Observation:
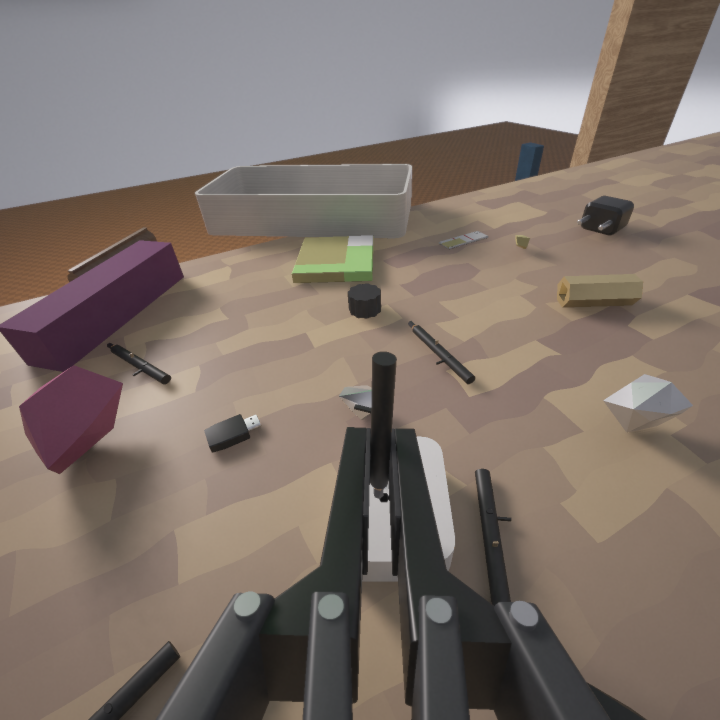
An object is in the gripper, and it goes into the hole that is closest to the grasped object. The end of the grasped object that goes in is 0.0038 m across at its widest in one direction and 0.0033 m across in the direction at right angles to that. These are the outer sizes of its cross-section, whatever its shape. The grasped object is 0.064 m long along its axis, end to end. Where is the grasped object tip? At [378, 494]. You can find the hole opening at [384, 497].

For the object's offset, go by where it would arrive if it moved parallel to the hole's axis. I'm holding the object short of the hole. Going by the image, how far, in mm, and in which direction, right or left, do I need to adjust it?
2.1 mm, right
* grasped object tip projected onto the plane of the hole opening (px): [378, 504]
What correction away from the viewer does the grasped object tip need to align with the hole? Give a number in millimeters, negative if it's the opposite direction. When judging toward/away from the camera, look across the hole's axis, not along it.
2.9
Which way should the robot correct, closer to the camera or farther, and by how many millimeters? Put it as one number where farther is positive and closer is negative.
+2.9 mm
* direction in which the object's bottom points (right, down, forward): [0.00, 0.78, 0.63]
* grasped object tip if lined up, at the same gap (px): [383, 487]
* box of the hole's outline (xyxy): [378, 493, 389, 502]
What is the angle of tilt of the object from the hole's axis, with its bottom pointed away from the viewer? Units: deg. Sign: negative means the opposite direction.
-1
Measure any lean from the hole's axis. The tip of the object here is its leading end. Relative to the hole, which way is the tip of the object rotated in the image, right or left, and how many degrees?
Left, 3 degrees
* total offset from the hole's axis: 3.6 mm
